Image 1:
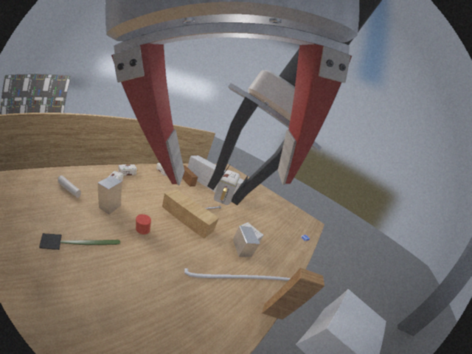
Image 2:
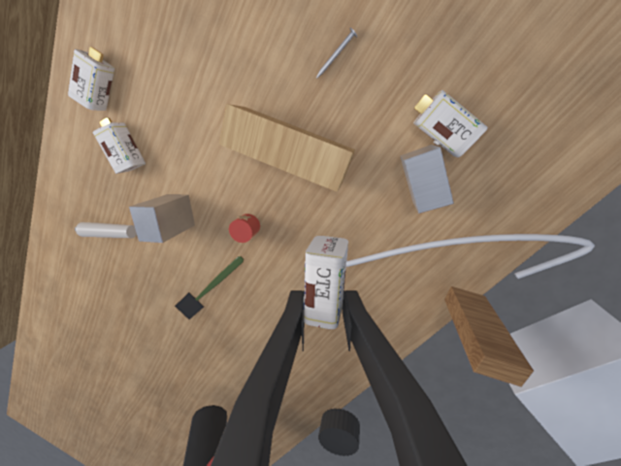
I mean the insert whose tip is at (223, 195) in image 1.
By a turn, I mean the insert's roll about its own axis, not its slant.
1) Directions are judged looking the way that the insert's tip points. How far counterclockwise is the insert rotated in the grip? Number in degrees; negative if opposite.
-14
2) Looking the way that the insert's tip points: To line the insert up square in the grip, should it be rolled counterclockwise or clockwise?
Counterclockwise
